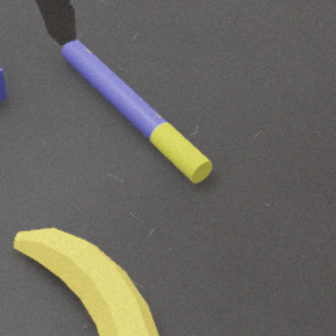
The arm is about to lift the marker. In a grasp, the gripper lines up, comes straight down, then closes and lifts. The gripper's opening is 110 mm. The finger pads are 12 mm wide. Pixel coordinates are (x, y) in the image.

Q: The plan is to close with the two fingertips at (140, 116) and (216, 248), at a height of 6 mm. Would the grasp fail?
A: Yes
